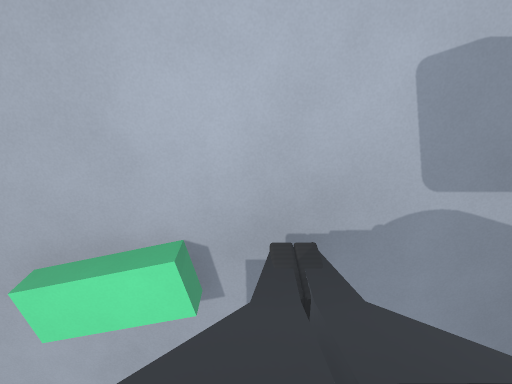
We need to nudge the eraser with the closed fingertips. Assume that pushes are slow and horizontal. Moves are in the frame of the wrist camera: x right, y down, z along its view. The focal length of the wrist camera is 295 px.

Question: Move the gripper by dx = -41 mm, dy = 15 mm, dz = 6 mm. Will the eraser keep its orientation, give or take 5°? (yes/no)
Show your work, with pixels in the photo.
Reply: The push goes from [292, 262] to [171, 301].
In the photo, it goes mostly left.
The center of mass is at [112, 292]. Projected to the push's height, it's at [109, 296].
The push's line passes below the center of mass.
Pushing left, below the center of mass, turns it clockwise.
Answer: no
